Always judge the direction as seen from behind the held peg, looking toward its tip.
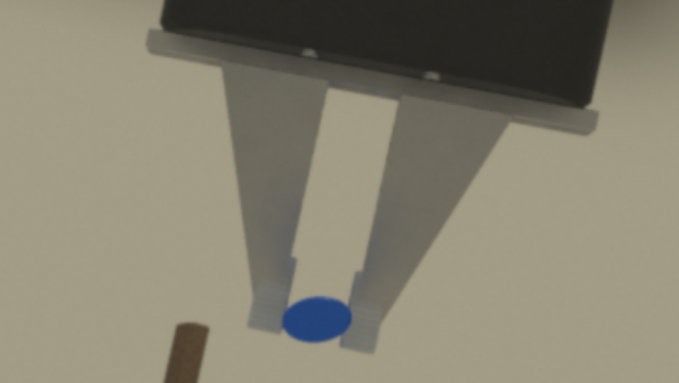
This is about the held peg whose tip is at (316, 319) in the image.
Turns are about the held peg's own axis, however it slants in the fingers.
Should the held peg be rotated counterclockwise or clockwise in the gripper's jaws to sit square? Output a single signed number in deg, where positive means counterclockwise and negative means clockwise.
19
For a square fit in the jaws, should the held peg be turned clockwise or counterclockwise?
counterclockwise
